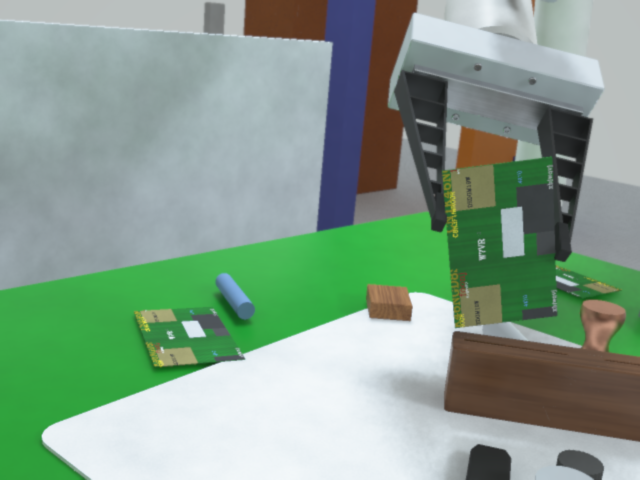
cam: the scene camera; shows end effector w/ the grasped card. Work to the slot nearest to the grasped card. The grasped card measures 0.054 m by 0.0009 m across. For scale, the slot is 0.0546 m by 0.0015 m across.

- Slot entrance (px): [515, 346]
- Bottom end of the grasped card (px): [505, 322]
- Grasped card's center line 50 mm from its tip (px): [500, 232]
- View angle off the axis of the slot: 68°
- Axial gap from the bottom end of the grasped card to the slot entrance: 16.1 mm
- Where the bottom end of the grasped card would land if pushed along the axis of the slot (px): [501, 350]
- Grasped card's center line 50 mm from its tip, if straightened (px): [520, 231]
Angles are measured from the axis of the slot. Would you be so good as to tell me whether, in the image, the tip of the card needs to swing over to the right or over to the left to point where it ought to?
It needs to swing 11° over to the left.
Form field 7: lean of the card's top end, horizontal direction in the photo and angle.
Left, 11°
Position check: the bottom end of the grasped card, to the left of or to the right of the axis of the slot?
Left
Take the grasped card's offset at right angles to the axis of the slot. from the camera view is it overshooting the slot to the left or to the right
to the left
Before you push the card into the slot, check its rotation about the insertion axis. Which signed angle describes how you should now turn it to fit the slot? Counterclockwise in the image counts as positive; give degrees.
-10°
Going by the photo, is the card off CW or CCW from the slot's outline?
It's off 10° CCW.
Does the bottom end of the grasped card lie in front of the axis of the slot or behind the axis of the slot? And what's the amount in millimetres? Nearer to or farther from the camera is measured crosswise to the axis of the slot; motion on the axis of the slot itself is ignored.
In front, 8.3 mm
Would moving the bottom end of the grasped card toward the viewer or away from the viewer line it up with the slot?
Away
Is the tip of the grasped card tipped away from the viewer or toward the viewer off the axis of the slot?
Away
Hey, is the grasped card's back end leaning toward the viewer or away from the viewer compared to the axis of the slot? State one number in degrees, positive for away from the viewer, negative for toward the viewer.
-6
